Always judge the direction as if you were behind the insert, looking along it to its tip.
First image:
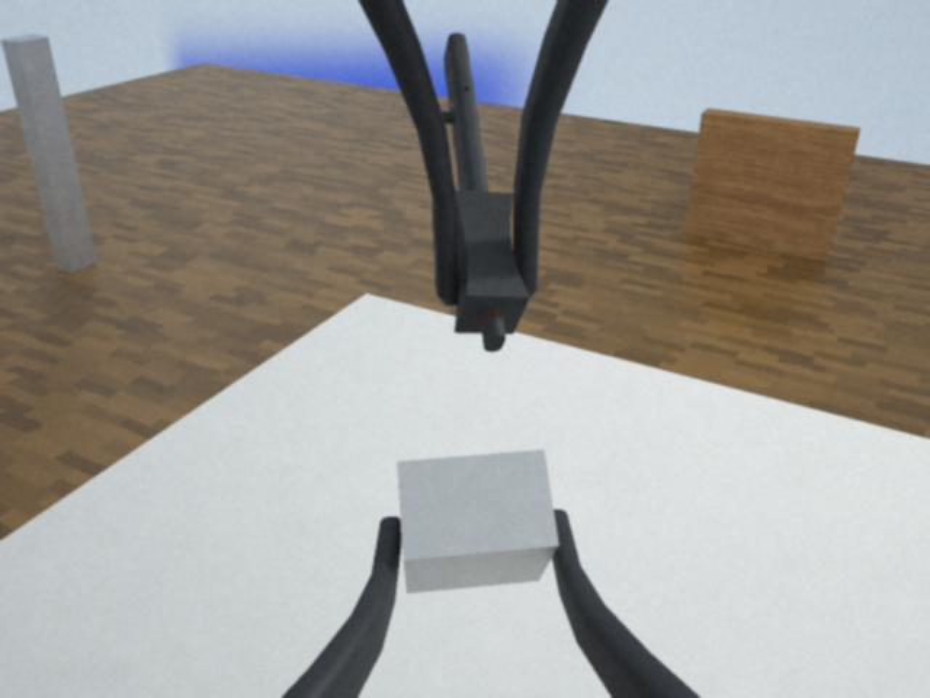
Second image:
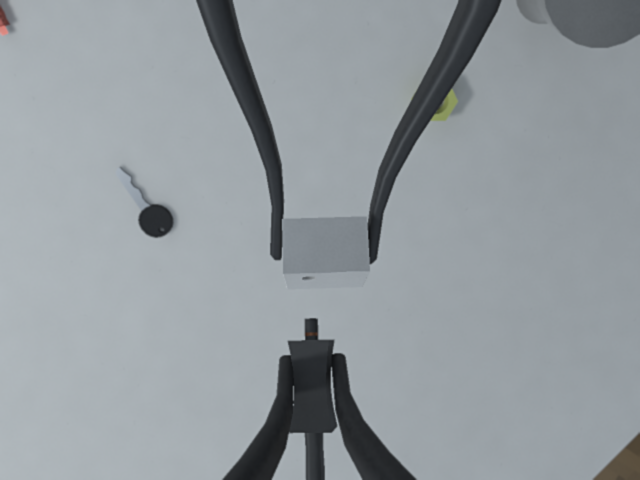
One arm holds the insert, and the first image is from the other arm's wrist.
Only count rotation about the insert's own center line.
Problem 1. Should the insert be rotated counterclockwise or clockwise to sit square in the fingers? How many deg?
Clockwise, 10°
